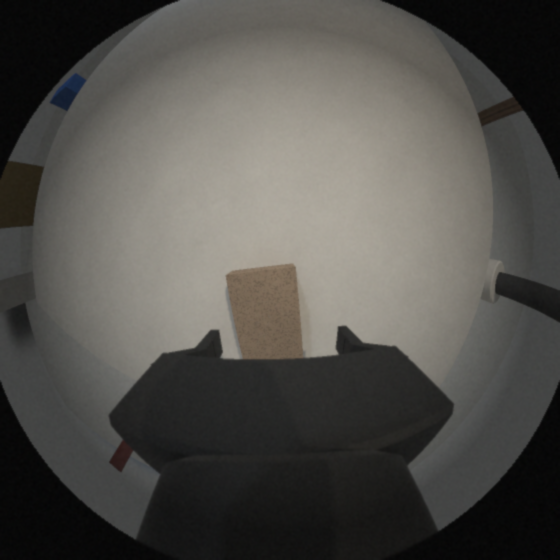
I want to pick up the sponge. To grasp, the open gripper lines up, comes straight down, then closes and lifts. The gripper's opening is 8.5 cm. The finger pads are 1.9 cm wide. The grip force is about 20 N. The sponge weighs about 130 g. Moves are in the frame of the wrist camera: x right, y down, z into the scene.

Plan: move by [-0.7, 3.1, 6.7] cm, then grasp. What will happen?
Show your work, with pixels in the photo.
Open fingertips: [234, 348] and [310, 346]
Their height above the table: 1.2 cm
Way in: clear.
The fingers overlap it by 1.5 cm from their tips.
Width at the pads: 6.4 cm
Once gripped, the pads press on it head-on.
Weight: about 130 g
Center of mass: [267, 316], 4.2 cm horizontally from the middle of where it's gripped
The pads can hold that.
Answer: It's held firmly, and lifts cleanly.
